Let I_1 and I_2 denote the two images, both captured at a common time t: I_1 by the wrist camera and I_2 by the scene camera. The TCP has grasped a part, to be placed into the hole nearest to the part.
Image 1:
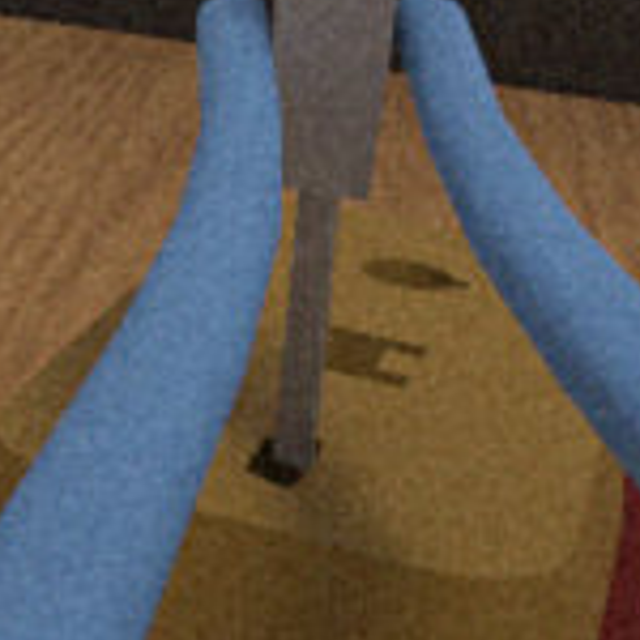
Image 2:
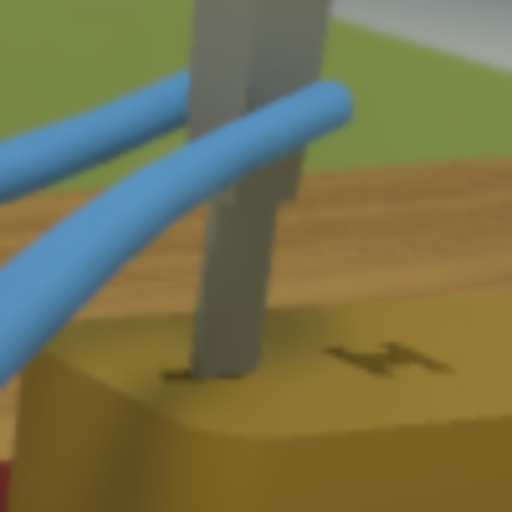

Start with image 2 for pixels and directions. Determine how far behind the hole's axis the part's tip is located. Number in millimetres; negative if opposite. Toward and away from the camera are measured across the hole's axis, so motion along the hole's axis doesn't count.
0.8
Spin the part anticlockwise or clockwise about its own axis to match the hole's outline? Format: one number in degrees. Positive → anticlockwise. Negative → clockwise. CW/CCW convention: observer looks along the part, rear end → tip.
-9
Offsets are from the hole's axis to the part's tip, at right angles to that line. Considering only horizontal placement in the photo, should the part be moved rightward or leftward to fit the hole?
It should be moved leftward.
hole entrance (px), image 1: (281, 457)
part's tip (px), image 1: (295, 445)
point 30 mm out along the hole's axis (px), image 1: (324, 8)
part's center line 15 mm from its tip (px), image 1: (317, 223)
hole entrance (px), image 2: (198, 373)
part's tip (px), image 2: (219, 372)
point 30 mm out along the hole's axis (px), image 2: (233, 75)
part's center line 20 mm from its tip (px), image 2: (242, 176)
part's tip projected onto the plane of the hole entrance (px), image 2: (219, 373)
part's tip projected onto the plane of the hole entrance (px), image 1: (295, 448)
